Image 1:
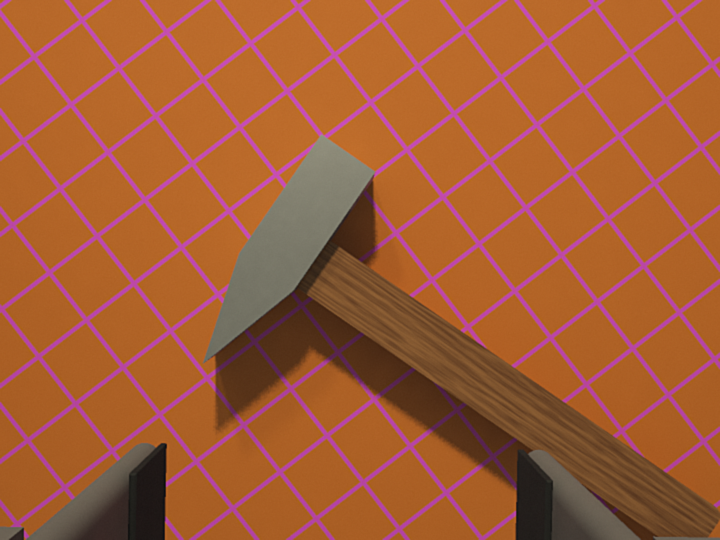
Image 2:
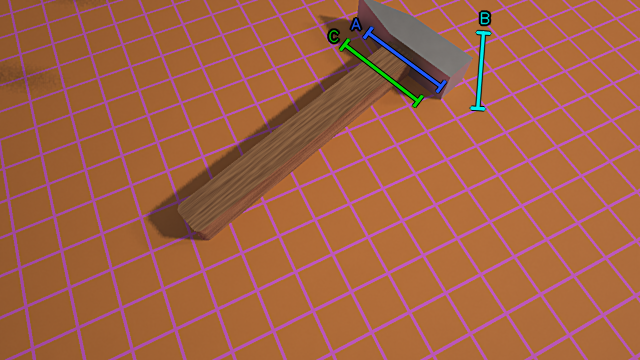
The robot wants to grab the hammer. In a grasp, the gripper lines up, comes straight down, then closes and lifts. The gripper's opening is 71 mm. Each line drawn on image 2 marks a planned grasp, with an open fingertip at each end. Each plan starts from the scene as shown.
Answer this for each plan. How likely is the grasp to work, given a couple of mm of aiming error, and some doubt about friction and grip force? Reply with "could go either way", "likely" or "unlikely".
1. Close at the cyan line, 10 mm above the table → unlikely
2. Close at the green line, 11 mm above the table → likely
